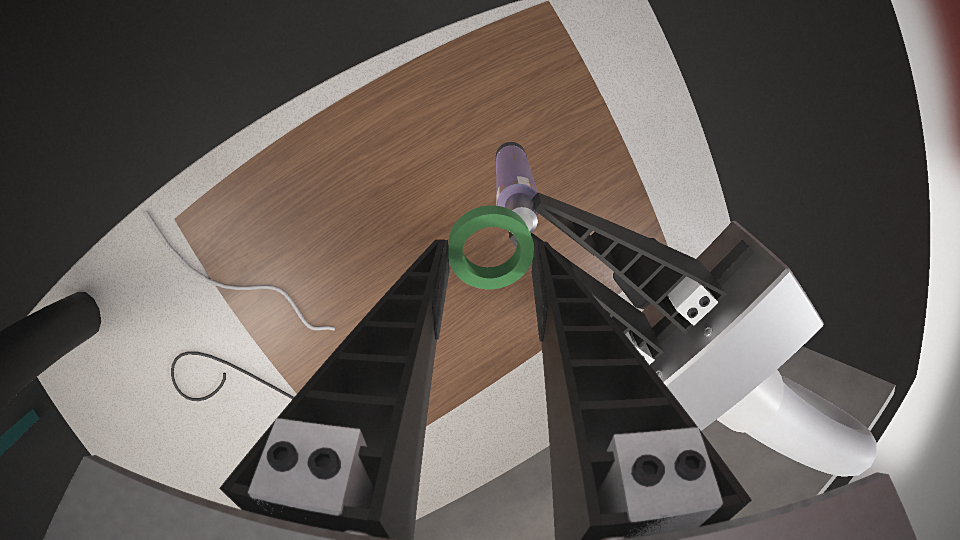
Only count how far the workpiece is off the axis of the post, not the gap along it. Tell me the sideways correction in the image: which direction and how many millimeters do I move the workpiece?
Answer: Right, 13 mm
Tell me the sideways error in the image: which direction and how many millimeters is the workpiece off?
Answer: Left, 13 mm
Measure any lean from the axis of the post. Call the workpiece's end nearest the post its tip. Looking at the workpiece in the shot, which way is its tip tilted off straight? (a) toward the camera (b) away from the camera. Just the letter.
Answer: a
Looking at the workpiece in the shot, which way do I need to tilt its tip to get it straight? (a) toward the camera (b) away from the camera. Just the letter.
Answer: b
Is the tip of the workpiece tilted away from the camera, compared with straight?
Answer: No
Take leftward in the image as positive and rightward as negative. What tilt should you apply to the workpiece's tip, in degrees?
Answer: -6°
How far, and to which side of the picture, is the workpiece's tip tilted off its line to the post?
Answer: 6° to the left
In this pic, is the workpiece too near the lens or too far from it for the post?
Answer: Too near
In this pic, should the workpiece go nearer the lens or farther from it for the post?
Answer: Farther
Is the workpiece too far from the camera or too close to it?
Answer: Too close to the camera, by 2 mm.
